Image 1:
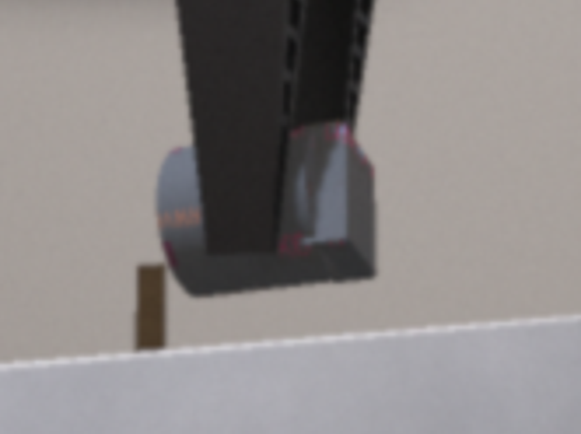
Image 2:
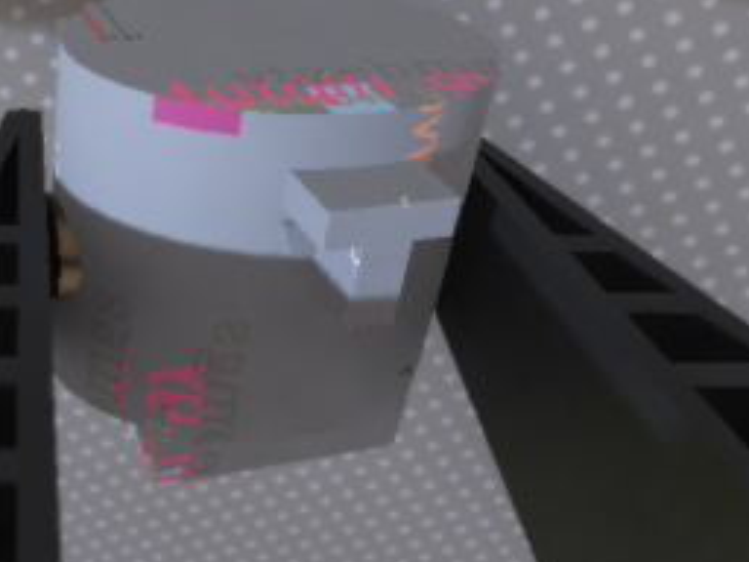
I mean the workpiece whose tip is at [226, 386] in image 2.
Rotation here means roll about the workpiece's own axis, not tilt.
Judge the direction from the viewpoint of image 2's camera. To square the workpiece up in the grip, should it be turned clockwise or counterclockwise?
Clockwise
